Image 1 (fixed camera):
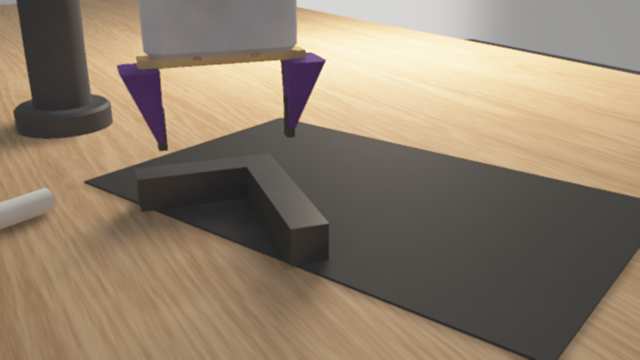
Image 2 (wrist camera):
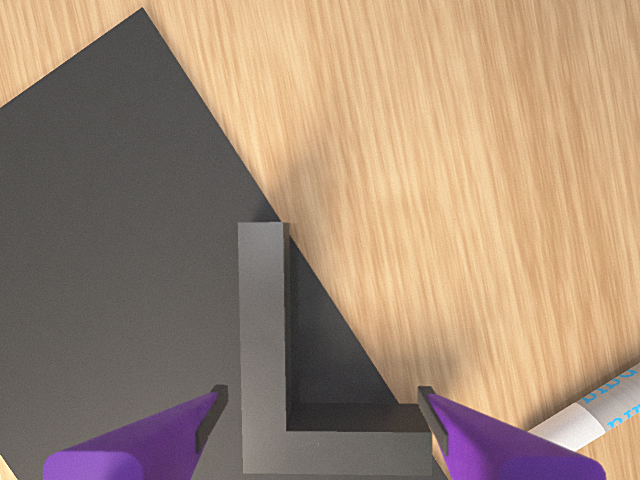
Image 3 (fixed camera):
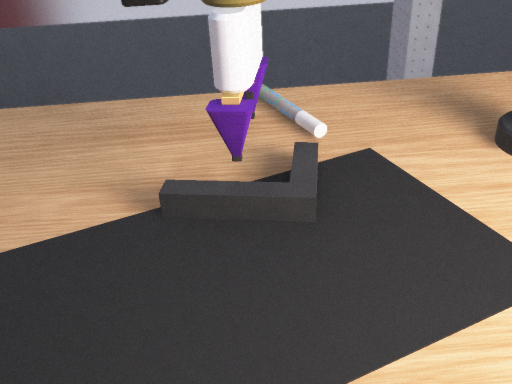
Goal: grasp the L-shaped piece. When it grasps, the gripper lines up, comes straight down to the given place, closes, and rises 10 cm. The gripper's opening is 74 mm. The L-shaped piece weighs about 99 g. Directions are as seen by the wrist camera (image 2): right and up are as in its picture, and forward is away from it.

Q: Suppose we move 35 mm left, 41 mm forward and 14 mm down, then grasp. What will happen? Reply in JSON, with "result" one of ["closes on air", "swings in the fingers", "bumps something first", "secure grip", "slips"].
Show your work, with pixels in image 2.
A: Open fingertips: (187, 378) and (324, 379)
Their height above the table: 16 mm
Way in: clear.
The fingers overlap it by 7 mm from their tips.
Width at the pads: 22 mm
Once gripped, the pads press on it head-on.
Weight: about 99 g
Center of mass: (300, 375), 17 mm horizontally from the middle of where it's gripped
The pads can hold that.
Answer: {"result": "secure grip"}

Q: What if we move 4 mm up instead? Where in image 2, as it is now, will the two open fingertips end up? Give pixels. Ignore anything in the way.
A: (228, 382) and (417, 383)

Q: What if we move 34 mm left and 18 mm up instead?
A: (144, 348) and (331, 348)

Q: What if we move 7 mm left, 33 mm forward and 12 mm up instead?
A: (236, 334) and (380, 334)

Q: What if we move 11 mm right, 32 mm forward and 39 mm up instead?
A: (270, 281) and (417, 281)

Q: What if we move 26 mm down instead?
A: (228, 460) and (417, 462)

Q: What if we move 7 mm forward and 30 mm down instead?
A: (234, 454) and (410, 456)
